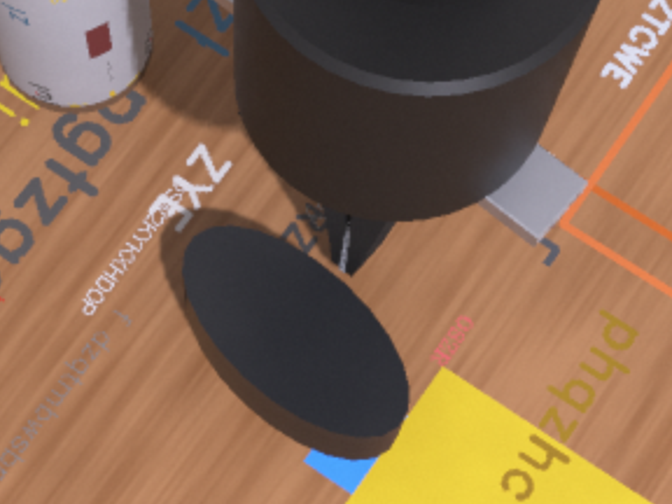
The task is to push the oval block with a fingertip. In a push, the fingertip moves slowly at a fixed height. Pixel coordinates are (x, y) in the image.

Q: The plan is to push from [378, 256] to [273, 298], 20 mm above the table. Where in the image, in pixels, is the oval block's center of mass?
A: [293, 344]

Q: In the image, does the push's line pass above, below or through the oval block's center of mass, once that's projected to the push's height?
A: Above it

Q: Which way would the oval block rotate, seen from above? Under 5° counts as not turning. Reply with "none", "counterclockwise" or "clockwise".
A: counterclockwise
